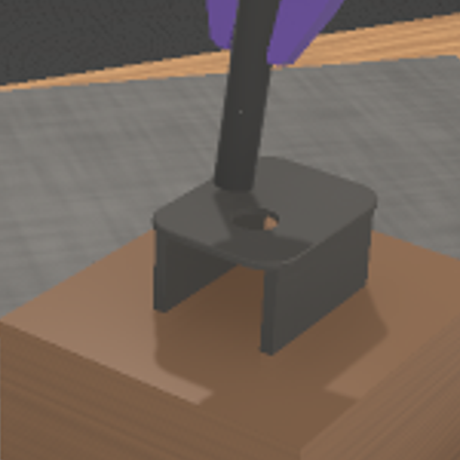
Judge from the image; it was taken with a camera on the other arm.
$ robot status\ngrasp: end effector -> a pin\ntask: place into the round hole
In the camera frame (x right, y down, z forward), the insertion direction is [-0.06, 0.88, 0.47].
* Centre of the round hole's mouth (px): (255, 218)
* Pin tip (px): (233, 183)
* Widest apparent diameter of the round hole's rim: 49 px
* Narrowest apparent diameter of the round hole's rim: 22 px
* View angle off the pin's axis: 66.8°
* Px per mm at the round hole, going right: 4.8
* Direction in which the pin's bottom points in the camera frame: [-0.15, 0.89, 0.43]
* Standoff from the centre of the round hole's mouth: 0.2 cm
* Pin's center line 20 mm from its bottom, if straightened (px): (238, 96)
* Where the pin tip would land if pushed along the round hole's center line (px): (233, 192)
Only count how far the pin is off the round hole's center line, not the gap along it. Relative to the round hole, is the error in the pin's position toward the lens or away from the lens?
Away from the lens
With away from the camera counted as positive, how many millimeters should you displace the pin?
-12 mm
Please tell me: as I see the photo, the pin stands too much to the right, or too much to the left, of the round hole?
Too much to the left
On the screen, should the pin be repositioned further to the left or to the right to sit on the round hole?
It should be repositioned further to the right.
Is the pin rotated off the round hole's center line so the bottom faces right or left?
Left
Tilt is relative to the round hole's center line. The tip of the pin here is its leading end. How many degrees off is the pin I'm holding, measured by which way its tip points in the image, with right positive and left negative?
-4.8°
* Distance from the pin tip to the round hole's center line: 1.3 cm
